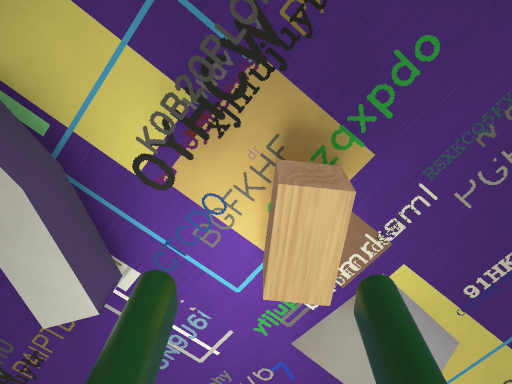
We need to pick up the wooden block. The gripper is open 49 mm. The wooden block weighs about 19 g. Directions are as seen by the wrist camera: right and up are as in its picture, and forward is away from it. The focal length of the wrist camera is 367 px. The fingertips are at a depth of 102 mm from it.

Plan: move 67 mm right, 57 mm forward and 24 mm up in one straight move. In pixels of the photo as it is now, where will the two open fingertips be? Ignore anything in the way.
(359, 202) and (473, 204)

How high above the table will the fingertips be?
-9 mm

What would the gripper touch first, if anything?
The wooden block

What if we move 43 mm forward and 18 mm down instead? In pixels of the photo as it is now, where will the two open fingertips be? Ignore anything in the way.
(201, 309) and (325, 312)

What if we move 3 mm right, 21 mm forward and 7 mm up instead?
(199, 255) and (345, 258)

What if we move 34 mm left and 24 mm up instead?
(56, 208) and (231, 211)

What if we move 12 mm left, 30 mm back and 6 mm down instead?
(88, 366) and (335, 372)

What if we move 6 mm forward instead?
(182, 287) and (347, 290)

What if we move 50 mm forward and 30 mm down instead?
(203, 332) and (321, 335)

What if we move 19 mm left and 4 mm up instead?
(109, 277) and (284, 281)
